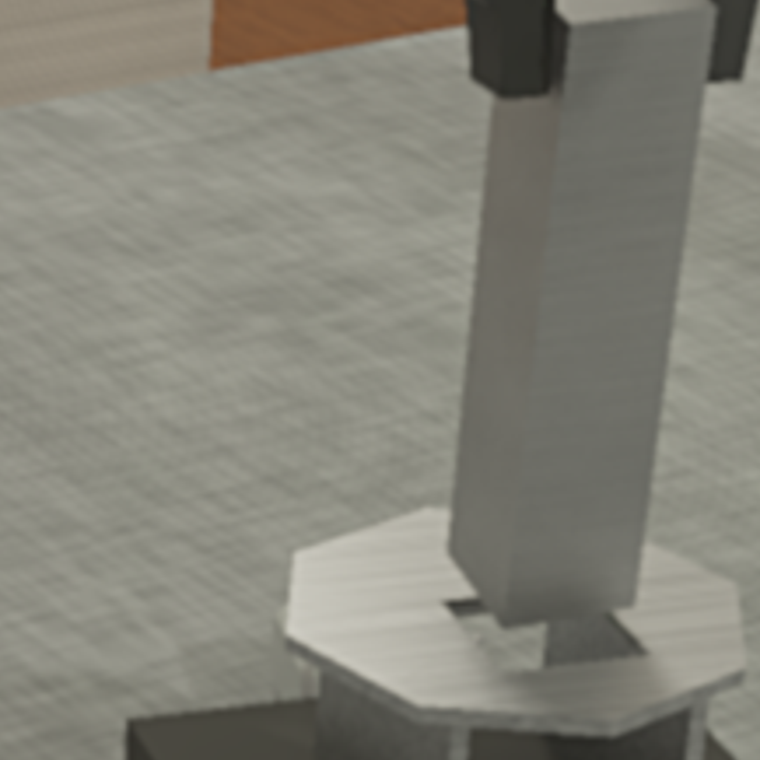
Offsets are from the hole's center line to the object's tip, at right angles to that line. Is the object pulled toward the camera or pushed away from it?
pushed
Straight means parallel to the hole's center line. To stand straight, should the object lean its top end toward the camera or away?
away
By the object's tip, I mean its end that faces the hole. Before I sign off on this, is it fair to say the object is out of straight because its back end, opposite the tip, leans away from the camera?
No
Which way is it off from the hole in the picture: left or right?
Left
